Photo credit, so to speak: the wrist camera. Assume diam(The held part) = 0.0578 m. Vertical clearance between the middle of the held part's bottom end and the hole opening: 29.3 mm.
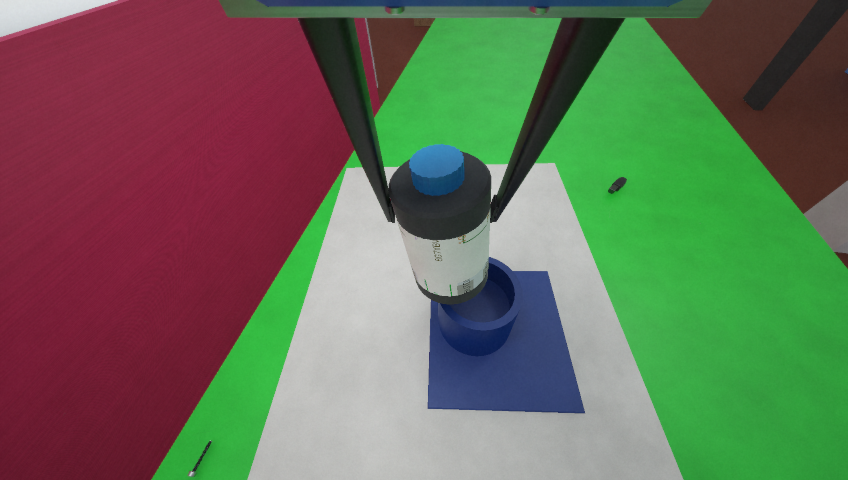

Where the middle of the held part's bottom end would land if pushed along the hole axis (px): (450, 290)
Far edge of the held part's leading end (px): (454, 245)
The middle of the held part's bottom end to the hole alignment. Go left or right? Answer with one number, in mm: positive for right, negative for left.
24.5
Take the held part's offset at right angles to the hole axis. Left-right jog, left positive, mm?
-24.5 mm
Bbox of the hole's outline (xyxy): [444, 261, 514, 322]
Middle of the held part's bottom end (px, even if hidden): (451, 272)
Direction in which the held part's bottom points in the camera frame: [0.13, 0.64, 0.75]
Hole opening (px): (479, 289)
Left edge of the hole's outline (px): (444, 285)
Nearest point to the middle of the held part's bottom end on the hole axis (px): (482, 270)
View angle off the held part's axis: 33°
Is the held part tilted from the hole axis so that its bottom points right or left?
Right
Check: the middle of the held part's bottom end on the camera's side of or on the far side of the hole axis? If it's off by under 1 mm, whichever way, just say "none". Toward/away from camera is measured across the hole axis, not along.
Camera's side
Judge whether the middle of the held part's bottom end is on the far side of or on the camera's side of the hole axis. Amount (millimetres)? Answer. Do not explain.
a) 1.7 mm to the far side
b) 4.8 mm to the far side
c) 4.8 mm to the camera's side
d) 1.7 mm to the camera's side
c
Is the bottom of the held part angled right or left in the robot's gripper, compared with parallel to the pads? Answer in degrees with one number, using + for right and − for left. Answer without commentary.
8
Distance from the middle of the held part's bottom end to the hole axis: 24.9 mm
